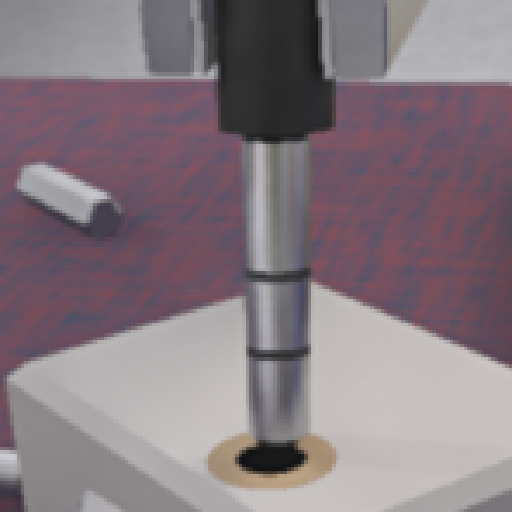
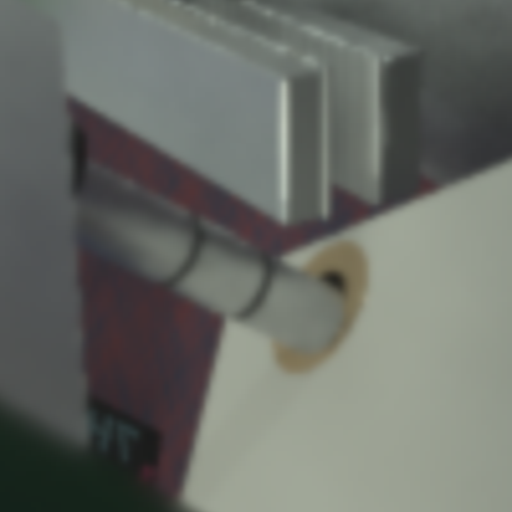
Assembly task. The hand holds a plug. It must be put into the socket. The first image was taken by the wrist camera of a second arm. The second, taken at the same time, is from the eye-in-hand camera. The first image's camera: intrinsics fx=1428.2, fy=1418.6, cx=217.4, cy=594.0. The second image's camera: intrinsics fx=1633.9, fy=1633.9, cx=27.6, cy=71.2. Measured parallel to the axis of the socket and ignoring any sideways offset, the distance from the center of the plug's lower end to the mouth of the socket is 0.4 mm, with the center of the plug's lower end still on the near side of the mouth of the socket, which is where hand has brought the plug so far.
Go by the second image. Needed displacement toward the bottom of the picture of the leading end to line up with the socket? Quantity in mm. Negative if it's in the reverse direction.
-1.1
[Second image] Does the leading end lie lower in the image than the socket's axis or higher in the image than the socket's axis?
Lower
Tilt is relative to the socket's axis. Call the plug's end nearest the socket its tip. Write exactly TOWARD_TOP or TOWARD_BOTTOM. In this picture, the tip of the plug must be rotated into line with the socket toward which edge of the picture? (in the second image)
TOWARD_BOTTOM
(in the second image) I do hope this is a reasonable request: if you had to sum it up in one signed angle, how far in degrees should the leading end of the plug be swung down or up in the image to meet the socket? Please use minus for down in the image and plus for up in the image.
-2°
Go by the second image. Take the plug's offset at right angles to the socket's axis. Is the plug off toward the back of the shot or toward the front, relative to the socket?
Toward the front
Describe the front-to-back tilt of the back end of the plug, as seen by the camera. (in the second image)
Leaning toward the camera
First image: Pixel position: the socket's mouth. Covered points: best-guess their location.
[271, 458]
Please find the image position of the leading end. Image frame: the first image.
[278, 439]
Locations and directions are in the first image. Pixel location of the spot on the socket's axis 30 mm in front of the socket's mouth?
[258, 152]
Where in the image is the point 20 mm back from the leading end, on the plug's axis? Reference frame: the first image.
[277, 238]
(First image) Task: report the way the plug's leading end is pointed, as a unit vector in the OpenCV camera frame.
[0.03, 0.90, 0.43]
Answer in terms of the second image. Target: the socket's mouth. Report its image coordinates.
[319, 306]
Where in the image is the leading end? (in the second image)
[325, 324]
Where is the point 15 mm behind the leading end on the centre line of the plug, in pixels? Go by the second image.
[192, 257]
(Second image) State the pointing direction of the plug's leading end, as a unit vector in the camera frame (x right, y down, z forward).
[0.80, 0.43, 0.42]
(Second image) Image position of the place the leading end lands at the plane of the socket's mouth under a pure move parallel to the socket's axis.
[329, 326]
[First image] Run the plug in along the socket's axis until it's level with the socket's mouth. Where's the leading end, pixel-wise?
[279, 443]
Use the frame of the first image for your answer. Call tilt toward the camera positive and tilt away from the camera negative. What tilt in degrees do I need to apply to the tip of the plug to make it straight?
-8°
